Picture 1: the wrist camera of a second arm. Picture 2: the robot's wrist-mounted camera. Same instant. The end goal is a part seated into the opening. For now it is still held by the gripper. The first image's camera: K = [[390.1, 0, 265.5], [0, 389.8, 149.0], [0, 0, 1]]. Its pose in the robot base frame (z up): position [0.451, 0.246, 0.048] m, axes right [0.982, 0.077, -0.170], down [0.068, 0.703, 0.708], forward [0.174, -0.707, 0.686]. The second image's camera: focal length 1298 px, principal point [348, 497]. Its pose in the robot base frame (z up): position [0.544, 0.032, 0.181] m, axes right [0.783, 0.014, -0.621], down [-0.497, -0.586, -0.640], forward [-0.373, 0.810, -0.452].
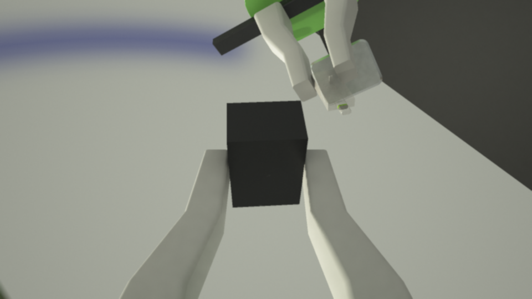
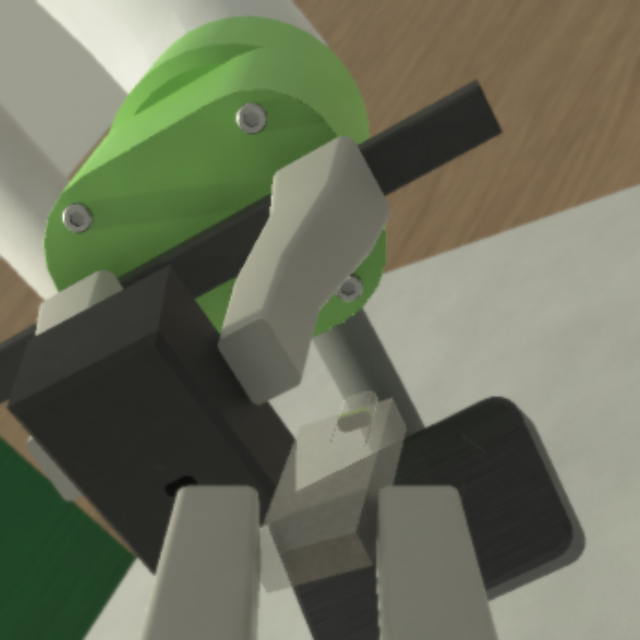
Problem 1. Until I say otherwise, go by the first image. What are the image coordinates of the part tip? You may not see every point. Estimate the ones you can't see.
[346, 112]

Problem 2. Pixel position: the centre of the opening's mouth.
[266, 126]

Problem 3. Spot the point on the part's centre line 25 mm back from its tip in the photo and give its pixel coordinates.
[324, 78]

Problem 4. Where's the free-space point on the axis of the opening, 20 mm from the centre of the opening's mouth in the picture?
[262, 85]

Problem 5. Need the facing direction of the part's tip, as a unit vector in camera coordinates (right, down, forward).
[0.19, 0.62, -0.76]

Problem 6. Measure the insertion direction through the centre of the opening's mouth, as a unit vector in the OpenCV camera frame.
[0.07, 0.74, -0.67]

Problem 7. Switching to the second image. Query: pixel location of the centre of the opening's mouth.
[181, 486]

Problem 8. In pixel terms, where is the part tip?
[361, 400]

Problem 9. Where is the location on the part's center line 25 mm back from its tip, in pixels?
[316, 545]

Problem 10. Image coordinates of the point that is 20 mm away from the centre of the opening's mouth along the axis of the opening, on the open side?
[165, 601]

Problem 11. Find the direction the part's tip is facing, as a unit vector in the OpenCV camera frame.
[0.16, -0.55, 0.82]

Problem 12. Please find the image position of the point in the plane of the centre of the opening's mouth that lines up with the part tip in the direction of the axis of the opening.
[357, 327]

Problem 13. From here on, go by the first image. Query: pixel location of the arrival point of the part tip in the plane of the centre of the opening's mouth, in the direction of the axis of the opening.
[355, 142]

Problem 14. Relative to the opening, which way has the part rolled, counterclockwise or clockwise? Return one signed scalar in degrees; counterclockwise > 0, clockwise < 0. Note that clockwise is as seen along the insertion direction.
-4.5

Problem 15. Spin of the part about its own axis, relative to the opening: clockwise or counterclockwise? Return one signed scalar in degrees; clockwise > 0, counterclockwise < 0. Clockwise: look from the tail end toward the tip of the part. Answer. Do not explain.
4.5

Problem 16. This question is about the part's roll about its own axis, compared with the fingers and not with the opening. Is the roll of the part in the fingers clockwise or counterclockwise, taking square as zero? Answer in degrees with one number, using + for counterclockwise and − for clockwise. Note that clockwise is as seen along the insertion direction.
24.9

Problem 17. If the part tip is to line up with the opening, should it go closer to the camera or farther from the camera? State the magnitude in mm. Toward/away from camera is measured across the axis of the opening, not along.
closer, 15 mm

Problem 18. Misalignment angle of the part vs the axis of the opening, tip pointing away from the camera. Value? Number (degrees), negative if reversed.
-7.1

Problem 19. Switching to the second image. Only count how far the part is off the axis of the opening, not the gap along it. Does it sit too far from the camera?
No.
